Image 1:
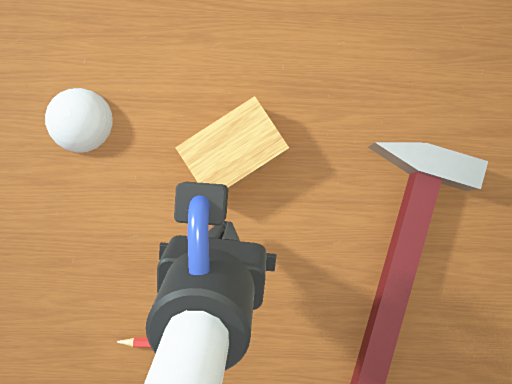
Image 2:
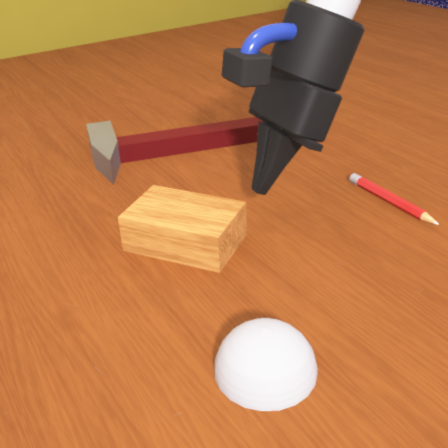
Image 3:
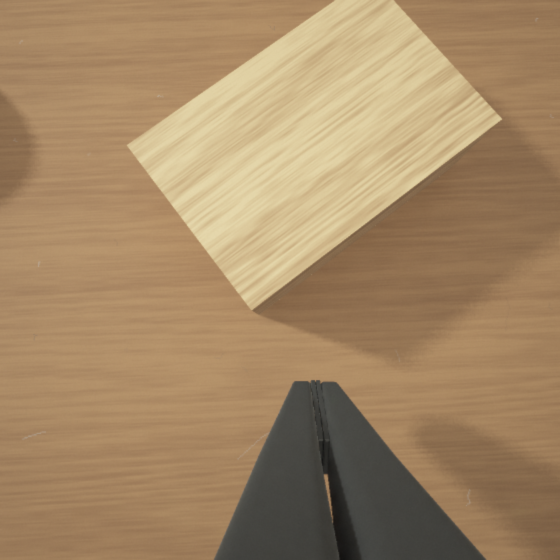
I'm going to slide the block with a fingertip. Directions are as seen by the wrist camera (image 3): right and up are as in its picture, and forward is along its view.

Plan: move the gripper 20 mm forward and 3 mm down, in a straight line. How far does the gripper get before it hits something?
All the way

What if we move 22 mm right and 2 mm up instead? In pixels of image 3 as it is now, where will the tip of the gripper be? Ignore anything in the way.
(390, 387)

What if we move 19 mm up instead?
(314, 326)
